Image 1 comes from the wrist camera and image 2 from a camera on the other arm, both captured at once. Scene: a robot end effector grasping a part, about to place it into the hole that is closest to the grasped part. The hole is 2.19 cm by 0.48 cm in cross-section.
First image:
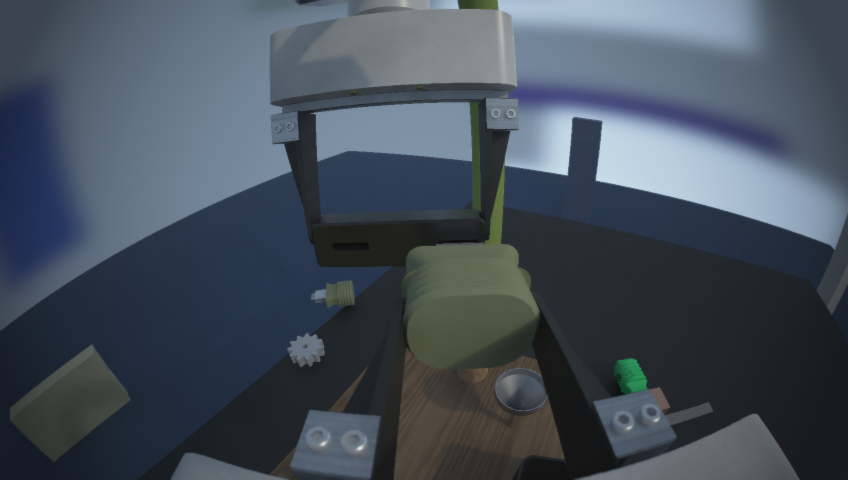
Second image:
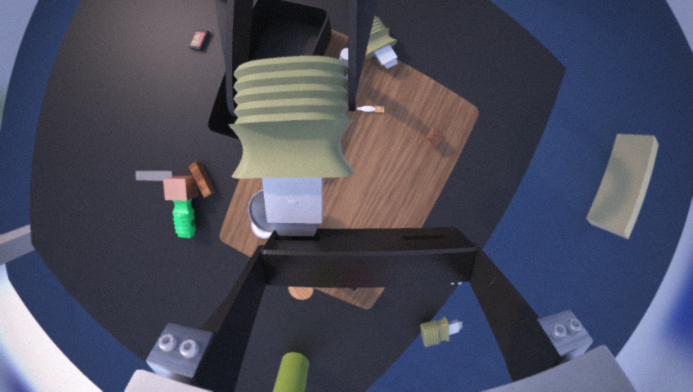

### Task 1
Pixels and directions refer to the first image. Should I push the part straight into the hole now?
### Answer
Yes. It's lined up and straight, so push it straight in.
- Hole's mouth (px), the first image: (458, 244)
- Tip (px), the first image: (458, 245)
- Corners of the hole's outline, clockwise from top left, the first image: (438, 240), (477, 239), (477, 247), (438, 248)
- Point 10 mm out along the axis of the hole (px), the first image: (459, 251)
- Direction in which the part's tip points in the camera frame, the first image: [0.03, -0.39, 0.92]
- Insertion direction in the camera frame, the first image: [0.03, -0.39, 0.92]
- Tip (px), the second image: (296, 234)
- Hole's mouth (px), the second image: (297, 238)
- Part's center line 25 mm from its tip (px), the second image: (293, 182)
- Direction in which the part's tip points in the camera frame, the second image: [0.00, 0.96, 0.27]
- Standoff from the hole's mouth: 1.9 mm
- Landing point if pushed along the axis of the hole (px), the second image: (297, 238)
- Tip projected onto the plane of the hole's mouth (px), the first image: (458, 244)
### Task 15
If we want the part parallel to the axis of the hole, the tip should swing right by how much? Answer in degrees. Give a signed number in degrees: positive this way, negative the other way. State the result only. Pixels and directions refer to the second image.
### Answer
0
